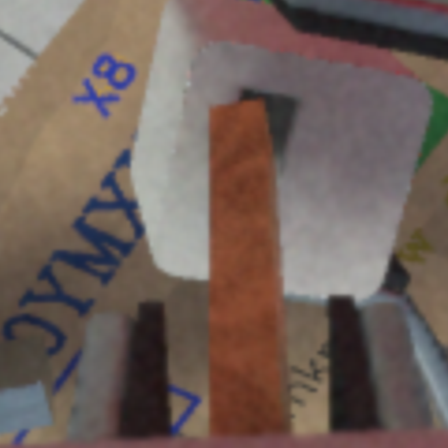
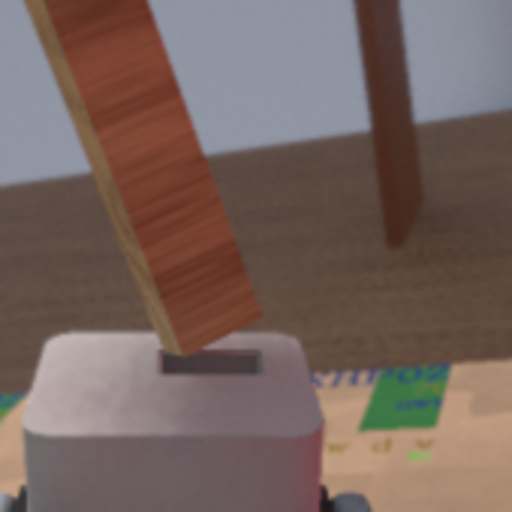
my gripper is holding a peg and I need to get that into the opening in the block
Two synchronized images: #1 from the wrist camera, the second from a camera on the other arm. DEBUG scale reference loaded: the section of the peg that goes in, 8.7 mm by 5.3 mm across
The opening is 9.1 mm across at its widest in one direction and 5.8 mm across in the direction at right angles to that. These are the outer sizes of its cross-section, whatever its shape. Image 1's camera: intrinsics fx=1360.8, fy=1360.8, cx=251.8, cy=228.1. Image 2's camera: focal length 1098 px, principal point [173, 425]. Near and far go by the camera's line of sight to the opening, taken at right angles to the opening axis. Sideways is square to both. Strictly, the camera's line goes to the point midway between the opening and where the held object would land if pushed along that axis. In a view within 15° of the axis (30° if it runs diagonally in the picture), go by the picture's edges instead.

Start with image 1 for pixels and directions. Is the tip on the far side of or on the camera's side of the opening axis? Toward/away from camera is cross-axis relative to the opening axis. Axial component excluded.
camera's side

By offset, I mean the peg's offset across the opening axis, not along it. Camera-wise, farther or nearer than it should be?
Nearer

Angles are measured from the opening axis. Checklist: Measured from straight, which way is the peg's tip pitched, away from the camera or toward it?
The tip is pitched 14° toward the camera.

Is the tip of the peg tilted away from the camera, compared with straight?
No

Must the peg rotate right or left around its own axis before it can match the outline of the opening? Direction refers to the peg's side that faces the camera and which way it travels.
right

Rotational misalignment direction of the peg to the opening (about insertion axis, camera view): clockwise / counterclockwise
counterclockwise

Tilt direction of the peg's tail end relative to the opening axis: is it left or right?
left

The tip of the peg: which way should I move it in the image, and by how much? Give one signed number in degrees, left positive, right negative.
16°

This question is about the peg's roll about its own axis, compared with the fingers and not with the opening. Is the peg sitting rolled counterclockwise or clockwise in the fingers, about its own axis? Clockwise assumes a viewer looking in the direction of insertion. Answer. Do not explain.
counterclockwise

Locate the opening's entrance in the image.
[260, 138]

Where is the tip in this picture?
[242, 138]

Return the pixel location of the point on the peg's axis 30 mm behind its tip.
[250, 363]

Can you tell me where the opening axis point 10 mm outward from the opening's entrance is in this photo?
[279, 170]

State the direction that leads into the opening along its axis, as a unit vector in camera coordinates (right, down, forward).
[-0.17, -0.36, 0.92]

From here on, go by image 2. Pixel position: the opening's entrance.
[210, 361]

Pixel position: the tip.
[212, 333]

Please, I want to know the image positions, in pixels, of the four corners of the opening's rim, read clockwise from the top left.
[162, 351], [257, 351], [261, 372], [161, 372]

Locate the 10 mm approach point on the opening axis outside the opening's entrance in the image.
[212, 257]

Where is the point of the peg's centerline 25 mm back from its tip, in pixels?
[113, 75]

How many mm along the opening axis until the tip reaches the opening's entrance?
2.0 mm

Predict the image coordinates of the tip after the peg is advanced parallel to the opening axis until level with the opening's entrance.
[212, 353]

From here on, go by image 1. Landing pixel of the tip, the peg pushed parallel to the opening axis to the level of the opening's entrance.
[239, 132]

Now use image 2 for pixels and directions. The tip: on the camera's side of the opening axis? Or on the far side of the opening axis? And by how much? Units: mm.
far side, 2.2 mm

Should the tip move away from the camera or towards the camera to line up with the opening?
towards
